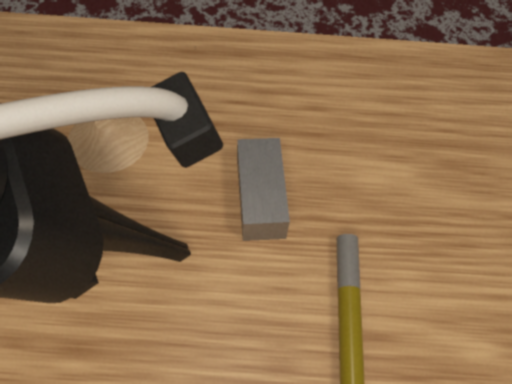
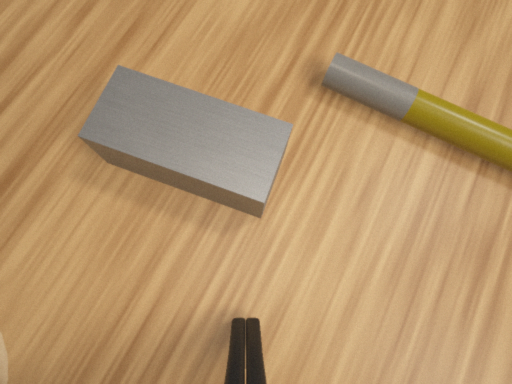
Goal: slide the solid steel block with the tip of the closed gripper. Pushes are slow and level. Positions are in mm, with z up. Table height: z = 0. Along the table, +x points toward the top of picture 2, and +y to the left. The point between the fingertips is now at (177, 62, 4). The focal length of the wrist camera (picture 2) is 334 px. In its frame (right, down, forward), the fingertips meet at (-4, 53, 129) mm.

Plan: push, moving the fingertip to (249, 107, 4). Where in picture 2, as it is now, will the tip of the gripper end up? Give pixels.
(145, 154)

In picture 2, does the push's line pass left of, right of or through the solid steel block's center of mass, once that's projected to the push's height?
Left of it

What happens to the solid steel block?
It slides, and turns clockwise by about 20° (seen from above).

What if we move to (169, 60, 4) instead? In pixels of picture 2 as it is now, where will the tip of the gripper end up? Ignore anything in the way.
(251, 348)

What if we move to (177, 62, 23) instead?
(245, 334)
